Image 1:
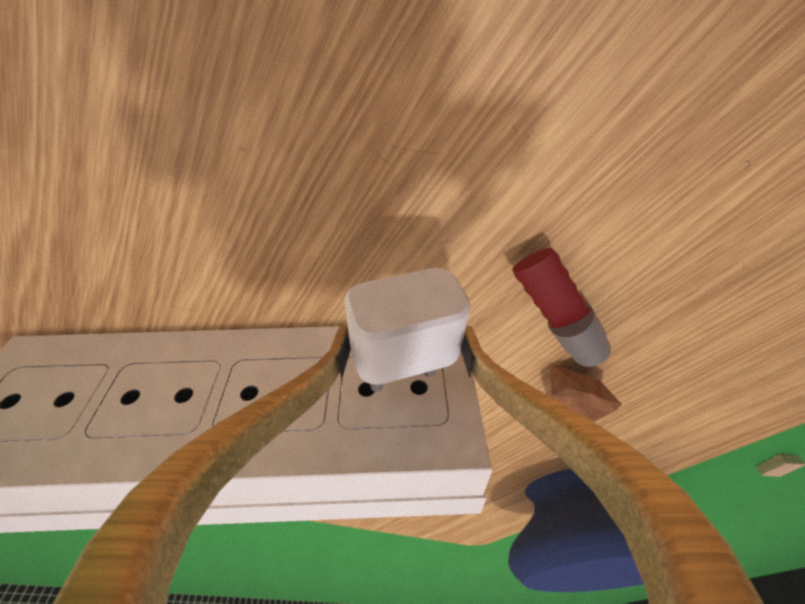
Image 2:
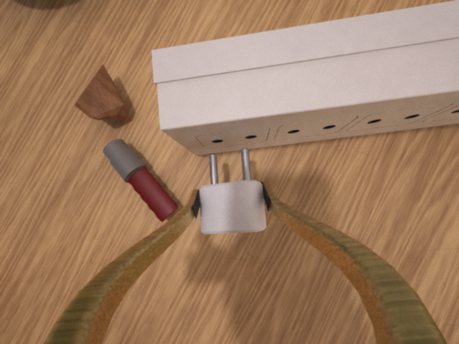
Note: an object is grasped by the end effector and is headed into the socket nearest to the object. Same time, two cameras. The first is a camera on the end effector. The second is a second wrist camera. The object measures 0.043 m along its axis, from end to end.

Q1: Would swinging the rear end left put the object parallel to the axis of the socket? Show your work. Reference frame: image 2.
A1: Leading end at (228, 152)
30 mm back along its center line: (232, 206)
If it were straight, that would be at (234, 206)
The difference has a component of 1.9 px left
At about 1.88 px/mm, that's 1.9 / 1.88 = 1.0 mm
Its rear end leans asin(1.0 / 30) = 2° that way, so its leading end points right
Final answer: No

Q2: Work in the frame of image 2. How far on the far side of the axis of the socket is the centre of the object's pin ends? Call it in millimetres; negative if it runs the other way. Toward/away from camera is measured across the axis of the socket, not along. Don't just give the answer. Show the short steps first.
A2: Image 2: leading end at (228, 152), socket at (234, 139)
Image 1: leading end at (403, 379), socket at (392, 388)
Let g be the gap along the axis, d the offset away from image 2's camera, and s the offset to the right in image 2
s ≈ -3.9 mm
In image 2 it looks 6.6 mm out along the axis: 0.97 g + 0.26 d = 6.6
In image 1 it looks 2.8 mm out along the axis: 0.55 g + 0.83 d + 0.07 s = 2.8
Solving: g = 7.1 mm, d = -1.0 mm
Final answer: -1.0

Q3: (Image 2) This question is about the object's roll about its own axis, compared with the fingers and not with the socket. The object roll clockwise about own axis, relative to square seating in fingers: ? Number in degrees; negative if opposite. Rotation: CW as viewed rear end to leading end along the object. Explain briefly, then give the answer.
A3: Across its leading end, its midline runs from (209, 155) to (248, 148)
Square in the fingers, that would run from (207, 153) to (249, 150)
So it's rolled about 18° counterclockwise
Final answer: -18

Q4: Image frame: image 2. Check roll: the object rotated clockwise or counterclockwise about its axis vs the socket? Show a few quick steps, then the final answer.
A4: Across its leading end, its midline runs from (209, 155) to (248, 148)
Matched to the socket, that would run from (207, 153) to (249, 150)
So it's rolled about 16° counterclockwise
Final answer: Counterclockwise

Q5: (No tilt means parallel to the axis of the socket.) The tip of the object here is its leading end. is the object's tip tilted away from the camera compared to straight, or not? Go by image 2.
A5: yes
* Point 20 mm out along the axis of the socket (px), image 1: (391, 354)
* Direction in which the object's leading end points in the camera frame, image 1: [-0.02, 0.66, 0.75]
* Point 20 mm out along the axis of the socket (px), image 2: (238, 174)
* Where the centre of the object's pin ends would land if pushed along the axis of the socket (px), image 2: (227, 139)
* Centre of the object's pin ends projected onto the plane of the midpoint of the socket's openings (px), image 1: (403, 390)
